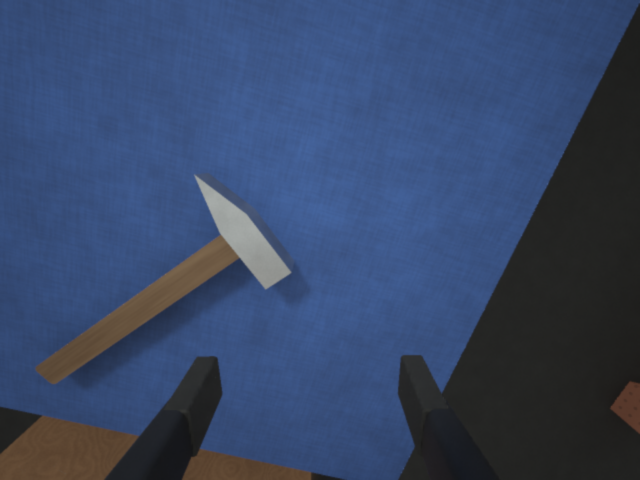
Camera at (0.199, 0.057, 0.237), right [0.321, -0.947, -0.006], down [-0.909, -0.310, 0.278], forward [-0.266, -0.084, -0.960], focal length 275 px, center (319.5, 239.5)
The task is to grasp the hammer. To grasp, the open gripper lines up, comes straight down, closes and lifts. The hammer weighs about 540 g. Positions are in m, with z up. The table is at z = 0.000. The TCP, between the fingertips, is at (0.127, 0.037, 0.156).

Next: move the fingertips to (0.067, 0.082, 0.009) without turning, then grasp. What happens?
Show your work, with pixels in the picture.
Open fingertips: (213, 293) and (283, 292)
Their height above the table: 0.009 m
Way in: clear.
Between the pads: nothing. They close 0.005 m to the side of it.
Answer: The fingers miss it, and close on air.
